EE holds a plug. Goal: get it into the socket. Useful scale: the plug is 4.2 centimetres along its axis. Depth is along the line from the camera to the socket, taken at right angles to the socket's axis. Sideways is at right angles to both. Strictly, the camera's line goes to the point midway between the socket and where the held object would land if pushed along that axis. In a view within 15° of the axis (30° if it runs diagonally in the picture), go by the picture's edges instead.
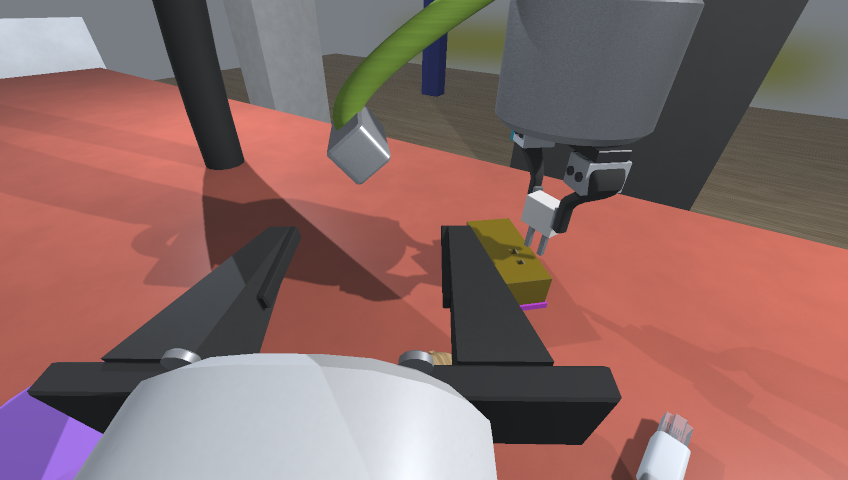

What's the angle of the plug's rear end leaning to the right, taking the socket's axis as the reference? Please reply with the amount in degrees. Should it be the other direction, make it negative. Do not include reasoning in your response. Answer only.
1
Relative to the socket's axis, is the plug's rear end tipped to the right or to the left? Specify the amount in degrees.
right, 1°
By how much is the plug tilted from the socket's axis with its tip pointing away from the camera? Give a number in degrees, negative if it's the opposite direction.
2
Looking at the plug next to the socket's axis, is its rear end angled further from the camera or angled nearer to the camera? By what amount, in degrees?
nearer, 2°
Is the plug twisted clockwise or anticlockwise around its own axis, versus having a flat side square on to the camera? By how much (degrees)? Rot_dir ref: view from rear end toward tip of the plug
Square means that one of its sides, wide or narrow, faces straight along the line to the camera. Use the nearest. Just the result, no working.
clockwise, 32°
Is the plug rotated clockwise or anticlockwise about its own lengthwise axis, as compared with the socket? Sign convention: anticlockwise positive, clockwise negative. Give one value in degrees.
24
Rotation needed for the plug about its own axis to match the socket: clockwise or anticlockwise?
clockwise
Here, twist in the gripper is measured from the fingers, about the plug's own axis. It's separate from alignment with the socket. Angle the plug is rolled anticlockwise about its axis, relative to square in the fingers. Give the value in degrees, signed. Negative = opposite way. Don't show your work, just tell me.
24
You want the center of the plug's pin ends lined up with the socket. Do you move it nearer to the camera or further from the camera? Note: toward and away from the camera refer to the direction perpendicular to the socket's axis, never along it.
nearer
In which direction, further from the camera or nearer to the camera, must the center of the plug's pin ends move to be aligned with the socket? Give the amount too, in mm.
nearer, 7.5 mm
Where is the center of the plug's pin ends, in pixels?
[533, 249]
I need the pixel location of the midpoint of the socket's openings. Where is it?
[516, 256]
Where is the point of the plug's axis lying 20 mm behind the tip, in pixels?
[540, 227]
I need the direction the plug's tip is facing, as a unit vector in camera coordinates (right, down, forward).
[-0.03, 0.79, 0.62]
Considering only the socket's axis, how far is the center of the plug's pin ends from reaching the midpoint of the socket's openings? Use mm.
4.2 mm
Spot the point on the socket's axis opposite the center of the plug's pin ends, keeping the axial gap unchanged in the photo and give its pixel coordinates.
[517, 251]
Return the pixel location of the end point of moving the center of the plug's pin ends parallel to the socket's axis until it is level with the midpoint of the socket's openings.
[532, 254]
